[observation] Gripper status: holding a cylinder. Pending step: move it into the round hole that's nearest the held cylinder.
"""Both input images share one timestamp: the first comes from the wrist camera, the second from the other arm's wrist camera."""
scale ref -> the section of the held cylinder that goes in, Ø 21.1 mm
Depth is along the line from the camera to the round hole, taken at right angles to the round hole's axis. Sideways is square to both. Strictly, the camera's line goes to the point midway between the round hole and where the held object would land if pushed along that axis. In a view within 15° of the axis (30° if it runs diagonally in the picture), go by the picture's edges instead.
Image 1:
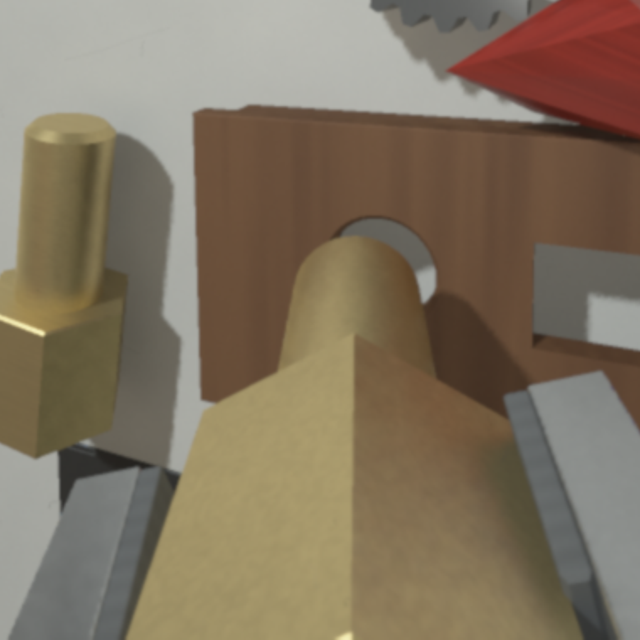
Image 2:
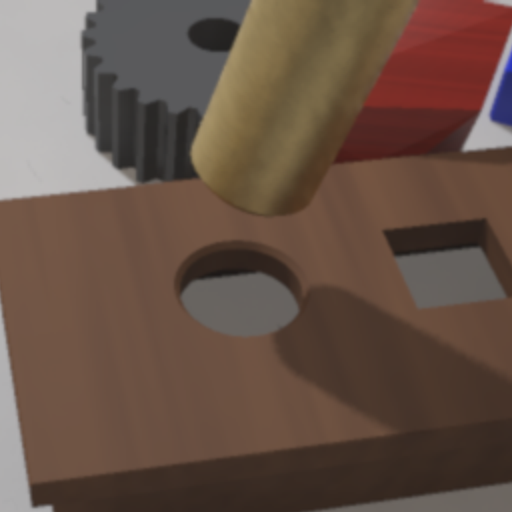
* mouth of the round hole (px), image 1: [380, 273]
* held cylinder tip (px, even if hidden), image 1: [356, 290]
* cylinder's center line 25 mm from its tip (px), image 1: [356, 383]
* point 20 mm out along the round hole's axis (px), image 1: [351, 323]
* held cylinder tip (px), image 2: [248, 180]
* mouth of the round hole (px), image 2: [241, 286]
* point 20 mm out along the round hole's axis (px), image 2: [254, 194]
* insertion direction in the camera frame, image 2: [-0.02, 0.59, 0.81]
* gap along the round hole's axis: 19 mm
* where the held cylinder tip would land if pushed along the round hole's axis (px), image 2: [238, 265]
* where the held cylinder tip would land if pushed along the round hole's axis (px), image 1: [382, 248]
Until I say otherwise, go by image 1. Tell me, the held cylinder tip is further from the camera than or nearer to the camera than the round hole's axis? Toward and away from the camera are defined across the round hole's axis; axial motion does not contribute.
nearer
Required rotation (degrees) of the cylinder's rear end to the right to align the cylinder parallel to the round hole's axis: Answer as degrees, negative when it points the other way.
-15
